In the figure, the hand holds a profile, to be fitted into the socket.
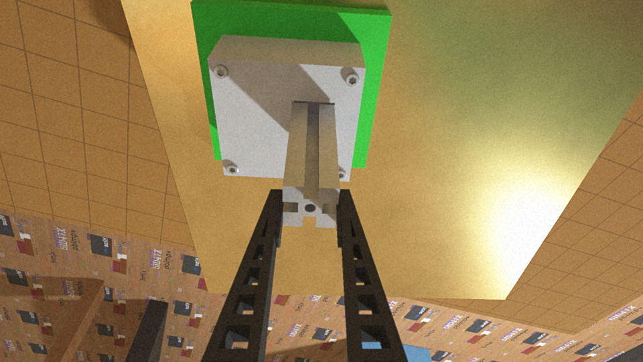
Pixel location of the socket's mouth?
[312, 120]

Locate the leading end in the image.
[312, 122]

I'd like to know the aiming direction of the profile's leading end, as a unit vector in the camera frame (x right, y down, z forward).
[0.00, -0.65, 0.76]

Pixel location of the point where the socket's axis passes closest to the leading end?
[312, 122]

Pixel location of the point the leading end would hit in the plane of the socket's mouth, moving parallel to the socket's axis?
[312, 120]

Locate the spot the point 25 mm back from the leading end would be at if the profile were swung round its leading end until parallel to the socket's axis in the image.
[311, 151]

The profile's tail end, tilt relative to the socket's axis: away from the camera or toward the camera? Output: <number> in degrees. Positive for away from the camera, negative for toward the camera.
0

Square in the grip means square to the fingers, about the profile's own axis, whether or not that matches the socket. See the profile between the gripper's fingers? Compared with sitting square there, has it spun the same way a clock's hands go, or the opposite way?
It has spun the same way as a clock's hands, by 3°.

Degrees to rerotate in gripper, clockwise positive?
-3°

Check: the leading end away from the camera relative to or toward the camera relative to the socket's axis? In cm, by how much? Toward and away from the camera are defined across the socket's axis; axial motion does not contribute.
0.00 cm

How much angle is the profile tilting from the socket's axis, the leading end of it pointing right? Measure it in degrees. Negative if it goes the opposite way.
0
